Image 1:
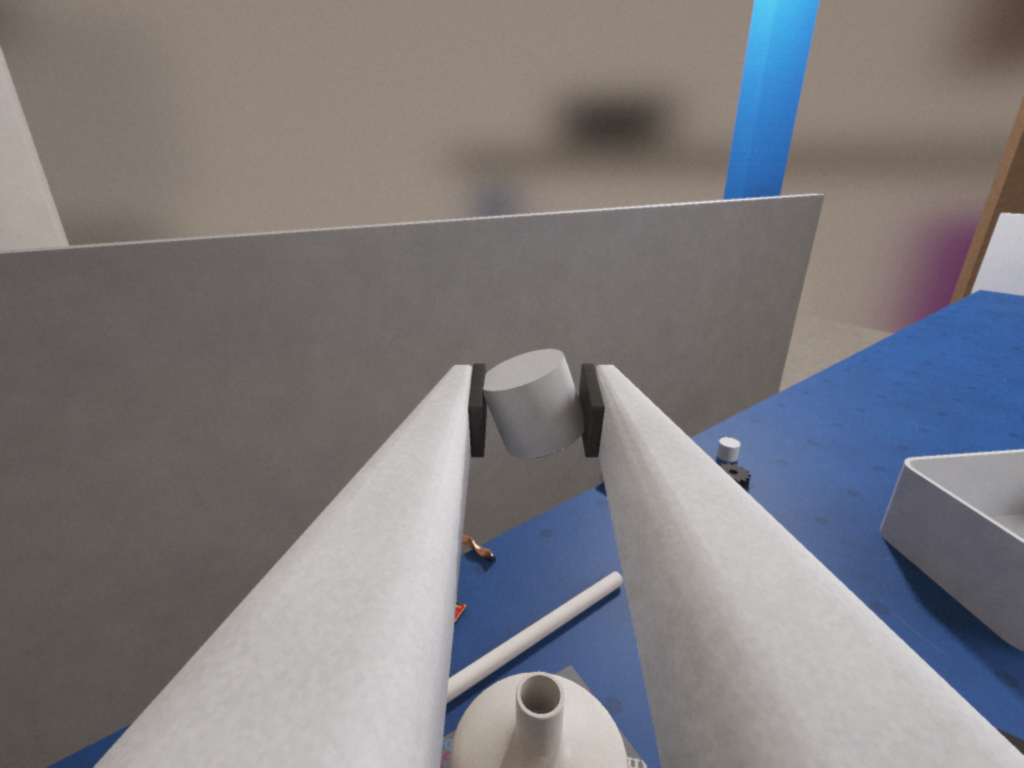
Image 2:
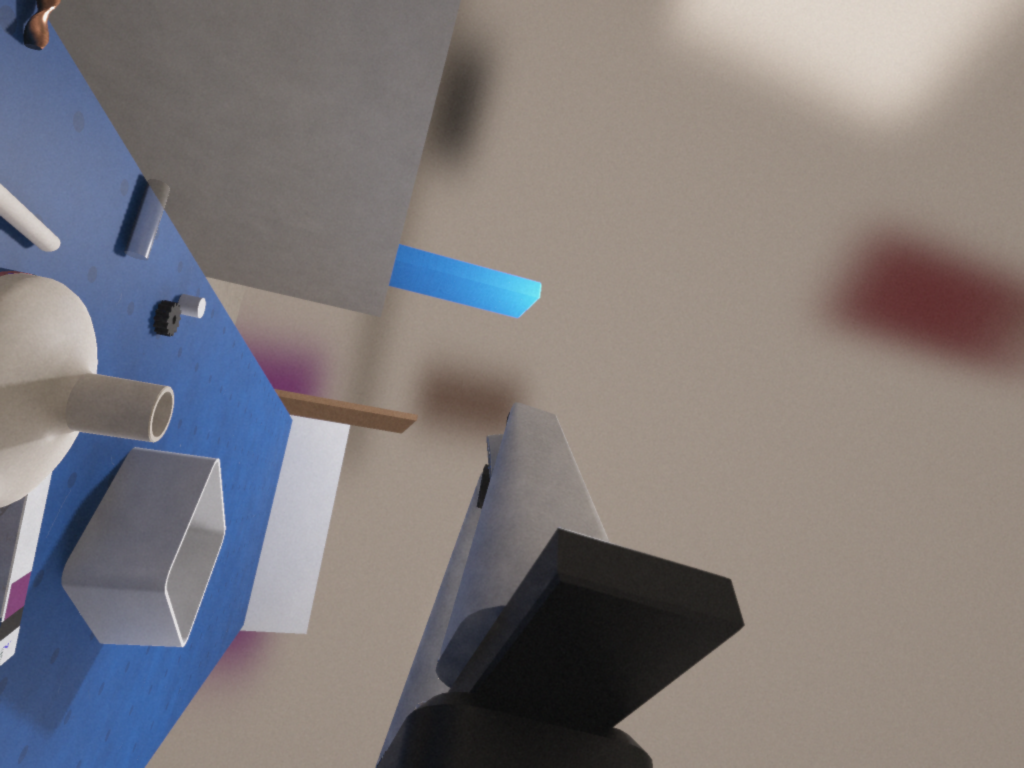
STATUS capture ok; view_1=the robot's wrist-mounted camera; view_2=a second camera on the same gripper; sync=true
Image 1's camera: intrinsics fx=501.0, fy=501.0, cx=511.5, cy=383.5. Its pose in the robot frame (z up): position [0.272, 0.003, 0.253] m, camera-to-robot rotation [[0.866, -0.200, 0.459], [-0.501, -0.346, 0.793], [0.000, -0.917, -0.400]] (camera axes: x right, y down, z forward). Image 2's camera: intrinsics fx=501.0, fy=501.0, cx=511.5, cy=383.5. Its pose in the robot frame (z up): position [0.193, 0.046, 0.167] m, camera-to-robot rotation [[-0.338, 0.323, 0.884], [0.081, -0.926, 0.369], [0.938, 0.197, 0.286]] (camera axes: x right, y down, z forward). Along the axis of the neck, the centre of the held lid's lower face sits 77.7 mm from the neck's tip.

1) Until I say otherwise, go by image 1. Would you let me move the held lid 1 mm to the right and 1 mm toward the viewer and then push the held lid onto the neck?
No. That move goes the wrong way. Swing the held lid's back end 20° to the right, pivoting on its leading end. Shift the held lid 1 mm to the right and 1 mm away from the viewer. Then guide it straight on.
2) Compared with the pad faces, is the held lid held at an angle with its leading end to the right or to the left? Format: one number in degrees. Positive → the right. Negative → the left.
20
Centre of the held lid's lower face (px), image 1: (545, 434)
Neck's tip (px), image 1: (540, 693)
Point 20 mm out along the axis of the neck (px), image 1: (542, 639)
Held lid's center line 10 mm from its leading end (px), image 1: (529, 390)
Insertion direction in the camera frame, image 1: [0.00, 0.92, 0.40]
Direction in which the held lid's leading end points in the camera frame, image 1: [0.34, 0.87, 0.35]
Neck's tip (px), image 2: (162, 414)
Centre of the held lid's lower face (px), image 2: (489, 466)
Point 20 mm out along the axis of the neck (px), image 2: (258, 429)
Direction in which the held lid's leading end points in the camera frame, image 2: [-0.99, 0.09, -0.10]
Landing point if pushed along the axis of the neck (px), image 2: (160, 414)
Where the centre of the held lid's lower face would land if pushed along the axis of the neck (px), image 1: (537, 697)
